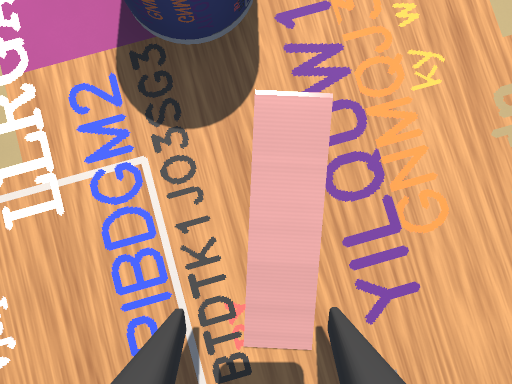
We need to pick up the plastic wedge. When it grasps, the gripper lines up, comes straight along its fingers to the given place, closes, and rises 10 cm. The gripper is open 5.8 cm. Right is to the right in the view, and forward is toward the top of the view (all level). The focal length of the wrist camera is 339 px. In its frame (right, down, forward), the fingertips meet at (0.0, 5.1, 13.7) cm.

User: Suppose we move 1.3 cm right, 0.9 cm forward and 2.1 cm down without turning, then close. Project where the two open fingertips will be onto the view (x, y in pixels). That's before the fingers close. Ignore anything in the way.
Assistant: (222, 286) and (346, 286)

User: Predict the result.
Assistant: The fingers miss it, and close on air.

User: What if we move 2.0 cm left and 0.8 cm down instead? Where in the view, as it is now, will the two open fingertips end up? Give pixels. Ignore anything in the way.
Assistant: (142, 314) and (277, 313)

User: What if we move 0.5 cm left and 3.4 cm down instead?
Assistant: (188, 300) and (303, 299)

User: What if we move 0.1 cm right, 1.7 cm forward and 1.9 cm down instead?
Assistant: (197, 269) and (322, 268)

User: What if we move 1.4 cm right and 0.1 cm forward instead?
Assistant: (219, 318) and (363, 316)

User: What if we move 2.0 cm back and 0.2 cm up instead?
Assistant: (183, 373) and (330, 372)
